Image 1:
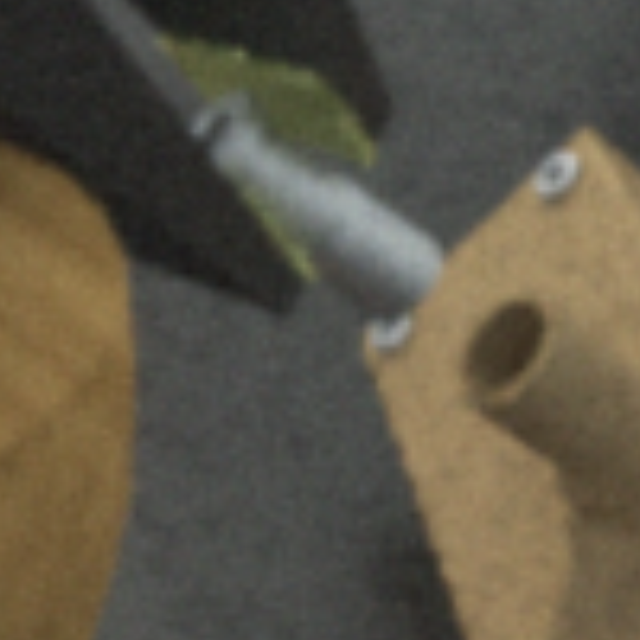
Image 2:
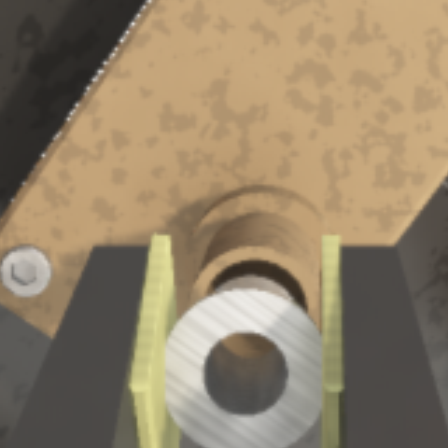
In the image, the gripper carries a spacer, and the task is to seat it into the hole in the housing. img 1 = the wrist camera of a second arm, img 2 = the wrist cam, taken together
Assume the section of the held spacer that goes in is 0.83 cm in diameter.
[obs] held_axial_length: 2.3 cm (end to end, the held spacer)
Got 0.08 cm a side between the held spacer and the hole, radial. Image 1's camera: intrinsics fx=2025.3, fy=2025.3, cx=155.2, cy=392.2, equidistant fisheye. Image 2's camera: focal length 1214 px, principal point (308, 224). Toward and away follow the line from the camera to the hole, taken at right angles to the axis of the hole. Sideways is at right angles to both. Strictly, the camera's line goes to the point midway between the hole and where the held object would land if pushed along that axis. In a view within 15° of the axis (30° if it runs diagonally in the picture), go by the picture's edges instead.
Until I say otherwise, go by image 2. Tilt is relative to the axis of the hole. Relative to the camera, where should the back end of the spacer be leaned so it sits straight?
Away from the camera

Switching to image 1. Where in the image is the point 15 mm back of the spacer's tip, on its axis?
(280, 192)

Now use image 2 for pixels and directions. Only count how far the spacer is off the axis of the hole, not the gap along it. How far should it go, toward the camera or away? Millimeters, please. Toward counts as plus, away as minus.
-2 mm

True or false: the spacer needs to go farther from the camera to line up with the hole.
True

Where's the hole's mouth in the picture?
(254, 310)

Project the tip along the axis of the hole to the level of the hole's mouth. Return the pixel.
(256, 290)

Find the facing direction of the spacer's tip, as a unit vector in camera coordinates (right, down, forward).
[-0.03, -0.06, 1.00]

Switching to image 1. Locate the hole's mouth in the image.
(503, 346)

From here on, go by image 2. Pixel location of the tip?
(250, 324)

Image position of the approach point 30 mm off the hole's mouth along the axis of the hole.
(236, 430)

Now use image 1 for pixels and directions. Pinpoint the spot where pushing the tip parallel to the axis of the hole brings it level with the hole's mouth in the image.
(490, 343)

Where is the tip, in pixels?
(410, 284)

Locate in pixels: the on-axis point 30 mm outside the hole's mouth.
(268, 174)
